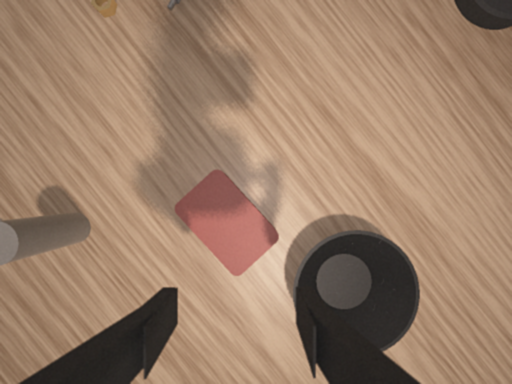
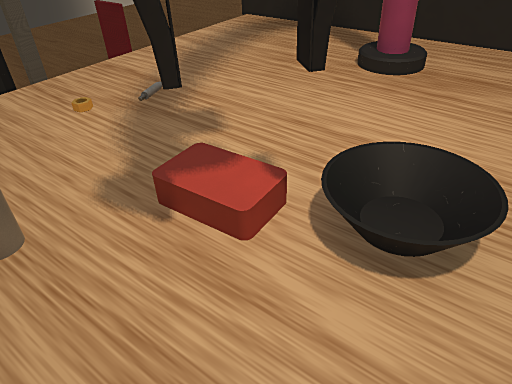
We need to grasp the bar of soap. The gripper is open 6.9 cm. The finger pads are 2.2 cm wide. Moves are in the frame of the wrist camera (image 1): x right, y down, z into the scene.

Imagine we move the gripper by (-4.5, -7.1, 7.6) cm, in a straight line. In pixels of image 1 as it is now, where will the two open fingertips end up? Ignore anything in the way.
(154, 186) and (231, 186)

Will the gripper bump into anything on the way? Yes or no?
No

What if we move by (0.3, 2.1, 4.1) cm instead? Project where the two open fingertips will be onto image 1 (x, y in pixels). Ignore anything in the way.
(199, 307) and (290, 307)

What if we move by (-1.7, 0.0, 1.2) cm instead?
(156, 297) and (265, 296)

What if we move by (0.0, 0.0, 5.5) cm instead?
(199, 274) and (284, 274)

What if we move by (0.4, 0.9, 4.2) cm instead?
(201, 292) and (292, 292)

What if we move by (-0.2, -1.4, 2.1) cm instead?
(185, 270) and (288, 270)

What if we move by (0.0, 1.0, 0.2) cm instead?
(179, 320) and (294, 320)
